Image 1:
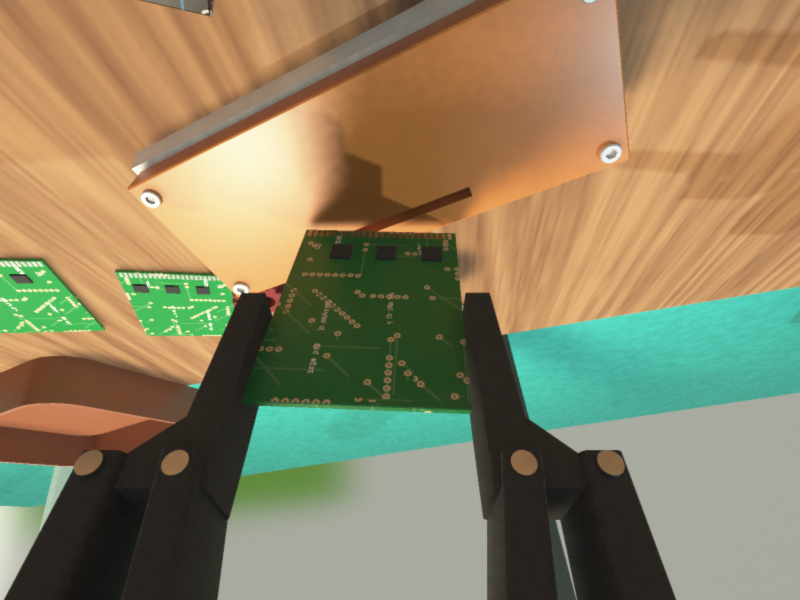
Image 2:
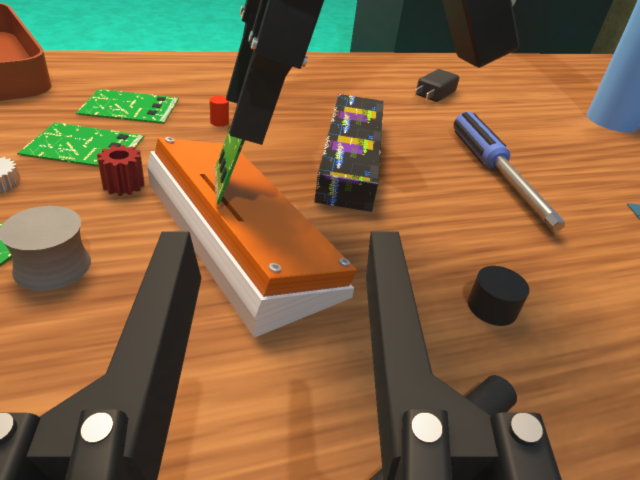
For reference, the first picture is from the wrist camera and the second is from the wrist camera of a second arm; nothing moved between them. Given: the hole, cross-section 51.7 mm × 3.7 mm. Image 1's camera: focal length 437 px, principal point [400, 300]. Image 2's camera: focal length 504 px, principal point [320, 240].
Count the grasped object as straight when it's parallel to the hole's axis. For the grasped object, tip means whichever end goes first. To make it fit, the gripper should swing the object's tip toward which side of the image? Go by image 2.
Right

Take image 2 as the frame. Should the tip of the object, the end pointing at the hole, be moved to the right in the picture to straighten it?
Yes

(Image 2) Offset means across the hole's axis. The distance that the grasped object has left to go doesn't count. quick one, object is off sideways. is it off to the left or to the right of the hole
to the left

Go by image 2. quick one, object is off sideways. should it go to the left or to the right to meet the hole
to the right

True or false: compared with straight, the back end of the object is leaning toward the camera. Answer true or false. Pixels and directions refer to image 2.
false

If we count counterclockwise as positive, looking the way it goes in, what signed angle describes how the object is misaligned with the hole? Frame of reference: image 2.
-24°

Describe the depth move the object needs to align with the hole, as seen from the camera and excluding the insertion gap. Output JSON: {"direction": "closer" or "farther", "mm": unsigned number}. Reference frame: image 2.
{"direction": "closer", "mm": 4.9}

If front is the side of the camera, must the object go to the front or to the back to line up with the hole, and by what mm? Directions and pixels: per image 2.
To the front, 4.9 mm.

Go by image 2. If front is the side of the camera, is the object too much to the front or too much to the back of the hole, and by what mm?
Too much to the back, 4.9 mm.
